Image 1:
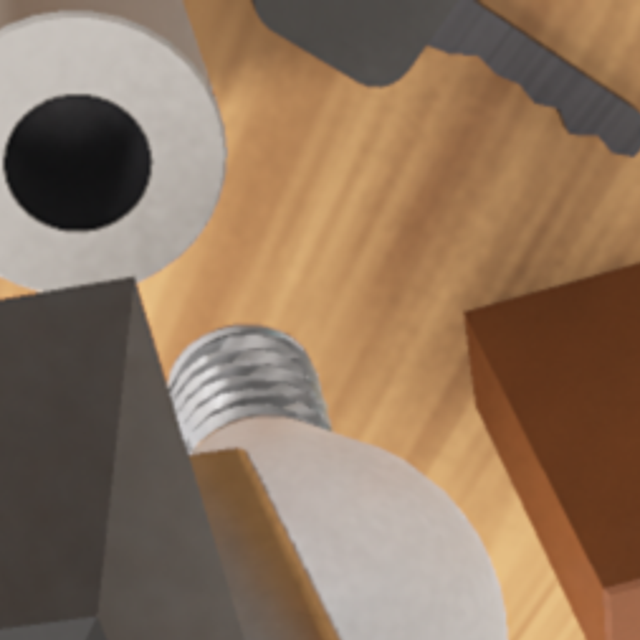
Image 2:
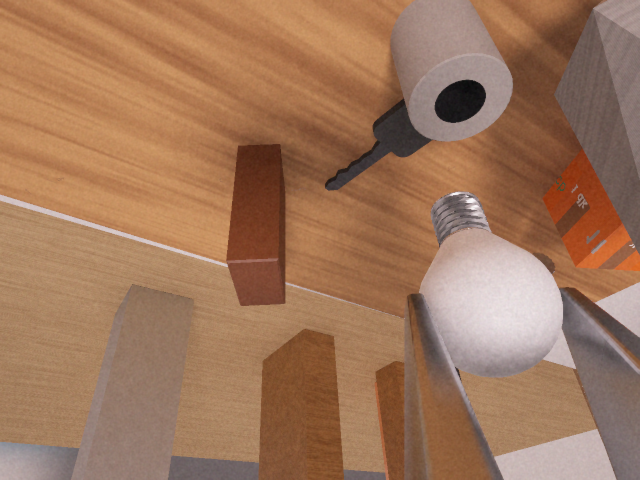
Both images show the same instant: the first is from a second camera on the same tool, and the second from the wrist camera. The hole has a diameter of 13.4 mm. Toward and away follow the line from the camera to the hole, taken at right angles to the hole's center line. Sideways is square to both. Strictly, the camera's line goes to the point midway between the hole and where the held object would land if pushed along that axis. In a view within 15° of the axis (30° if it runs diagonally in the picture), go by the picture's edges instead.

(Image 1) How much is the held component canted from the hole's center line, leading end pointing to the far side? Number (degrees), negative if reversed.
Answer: -1
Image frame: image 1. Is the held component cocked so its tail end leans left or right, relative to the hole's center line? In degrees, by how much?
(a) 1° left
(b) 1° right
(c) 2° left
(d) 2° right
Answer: c
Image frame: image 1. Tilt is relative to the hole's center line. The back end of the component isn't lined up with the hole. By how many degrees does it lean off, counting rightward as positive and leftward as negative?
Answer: -2°
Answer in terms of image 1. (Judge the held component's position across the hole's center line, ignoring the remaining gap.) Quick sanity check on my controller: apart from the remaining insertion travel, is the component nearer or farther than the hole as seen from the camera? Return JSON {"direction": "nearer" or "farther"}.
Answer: {"direction": "farther"}
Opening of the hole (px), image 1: (78, 165)
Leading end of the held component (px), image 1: (240, 383)
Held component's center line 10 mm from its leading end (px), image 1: (258, 466)
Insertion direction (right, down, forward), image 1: [-0.17, -0.68, 0.71]
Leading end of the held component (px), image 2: (454, 207)
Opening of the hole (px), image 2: (460, 102)
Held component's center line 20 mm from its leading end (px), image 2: (476, 275)
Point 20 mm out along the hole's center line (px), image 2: (480, 152)
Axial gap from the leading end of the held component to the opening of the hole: 29 mm
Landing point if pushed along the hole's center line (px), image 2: (430, 129)
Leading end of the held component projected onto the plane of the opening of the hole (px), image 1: (189, 200)
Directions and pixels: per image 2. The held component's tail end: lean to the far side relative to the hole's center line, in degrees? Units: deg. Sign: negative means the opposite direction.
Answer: -2
